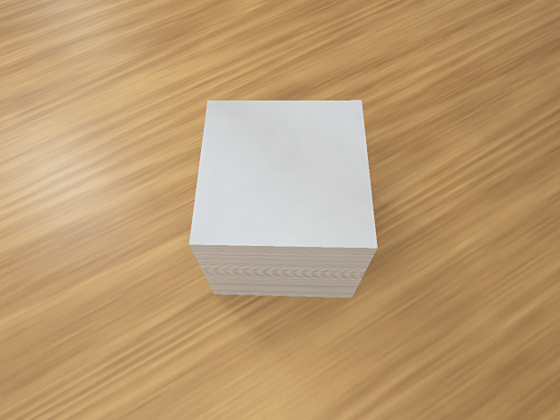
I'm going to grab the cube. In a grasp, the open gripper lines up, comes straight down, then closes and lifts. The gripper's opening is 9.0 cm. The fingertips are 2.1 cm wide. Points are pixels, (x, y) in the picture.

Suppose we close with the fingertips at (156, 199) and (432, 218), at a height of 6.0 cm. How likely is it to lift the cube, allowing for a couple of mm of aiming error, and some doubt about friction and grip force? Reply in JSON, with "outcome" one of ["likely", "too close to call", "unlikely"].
{"outcome": "too close to call"}
